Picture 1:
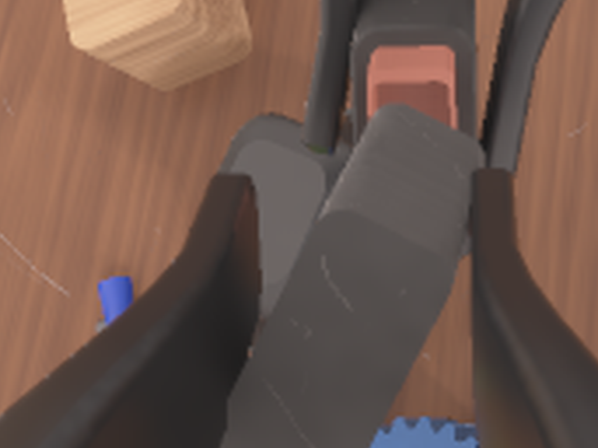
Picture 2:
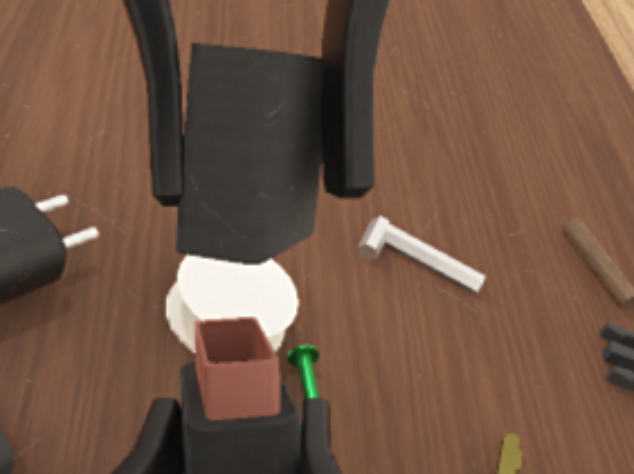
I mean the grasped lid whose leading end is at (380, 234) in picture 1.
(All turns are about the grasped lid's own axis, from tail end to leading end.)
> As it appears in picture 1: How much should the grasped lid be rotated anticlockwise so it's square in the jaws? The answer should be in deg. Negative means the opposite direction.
27
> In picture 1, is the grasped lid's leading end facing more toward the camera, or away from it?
Away
